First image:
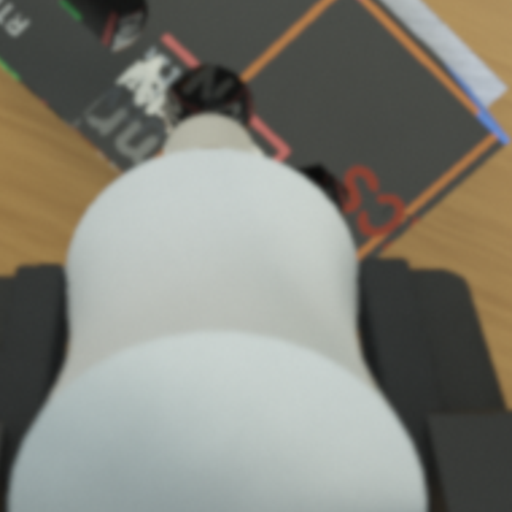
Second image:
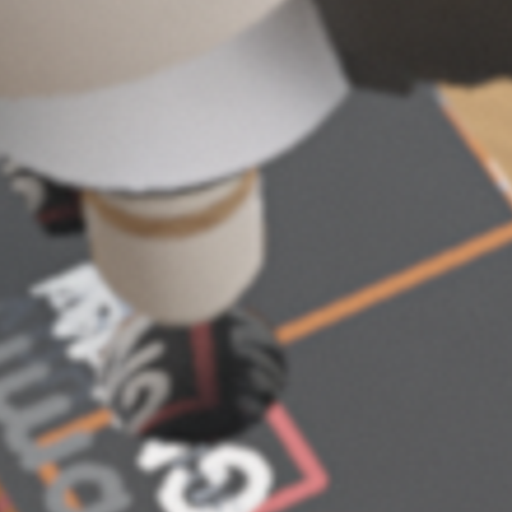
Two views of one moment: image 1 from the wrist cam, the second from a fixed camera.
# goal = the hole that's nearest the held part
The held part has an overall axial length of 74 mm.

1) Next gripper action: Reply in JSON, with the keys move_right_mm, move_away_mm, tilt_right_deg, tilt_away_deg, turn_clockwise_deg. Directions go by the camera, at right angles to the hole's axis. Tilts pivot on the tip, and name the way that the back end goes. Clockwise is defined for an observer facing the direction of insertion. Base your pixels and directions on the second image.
{"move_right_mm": 0.0, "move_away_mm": 0.0, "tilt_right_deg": 0, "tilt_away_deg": 0, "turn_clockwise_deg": 0}
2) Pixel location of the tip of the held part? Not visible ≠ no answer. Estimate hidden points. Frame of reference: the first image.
(208, 146)
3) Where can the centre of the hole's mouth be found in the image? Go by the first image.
(208, 107)
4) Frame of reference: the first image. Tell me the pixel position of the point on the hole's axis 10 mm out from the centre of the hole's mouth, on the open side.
(208, 131)
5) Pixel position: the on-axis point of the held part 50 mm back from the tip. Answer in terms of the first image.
(213, 341)
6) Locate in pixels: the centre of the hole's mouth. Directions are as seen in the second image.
(192, 370)
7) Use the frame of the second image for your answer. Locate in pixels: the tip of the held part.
(180, 272)
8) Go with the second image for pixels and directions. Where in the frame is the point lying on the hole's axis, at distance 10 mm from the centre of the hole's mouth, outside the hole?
(185, 310)
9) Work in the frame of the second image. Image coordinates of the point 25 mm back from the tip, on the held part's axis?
(162, 111)
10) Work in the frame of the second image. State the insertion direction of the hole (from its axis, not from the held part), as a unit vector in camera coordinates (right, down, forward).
[0.05, 0.65, 0.76]
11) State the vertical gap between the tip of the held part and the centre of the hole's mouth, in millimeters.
16 mm
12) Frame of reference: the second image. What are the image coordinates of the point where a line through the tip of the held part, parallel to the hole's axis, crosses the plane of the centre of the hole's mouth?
(192, 370)
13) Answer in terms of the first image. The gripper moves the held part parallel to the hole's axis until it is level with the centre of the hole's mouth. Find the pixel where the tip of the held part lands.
(208, 107)
